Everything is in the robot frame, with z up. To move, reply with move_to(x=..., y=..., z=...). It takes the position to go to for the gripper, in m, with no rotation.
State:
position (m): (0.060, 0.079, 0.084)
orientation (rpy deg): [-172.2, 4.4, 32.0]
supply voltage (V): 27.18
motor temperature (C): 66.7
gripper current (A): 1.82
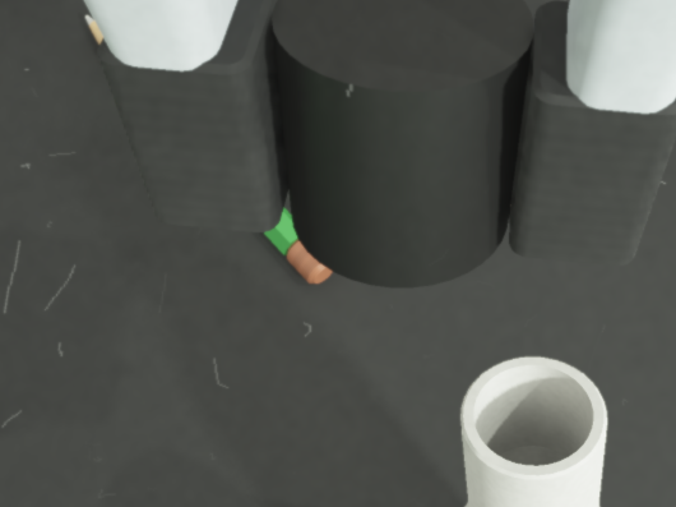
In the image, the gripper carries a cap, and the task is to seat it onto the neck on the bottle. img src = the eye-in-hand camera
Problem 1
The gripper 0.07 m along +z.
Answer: move_to(x=0.060, y=0.079, z=0.154)
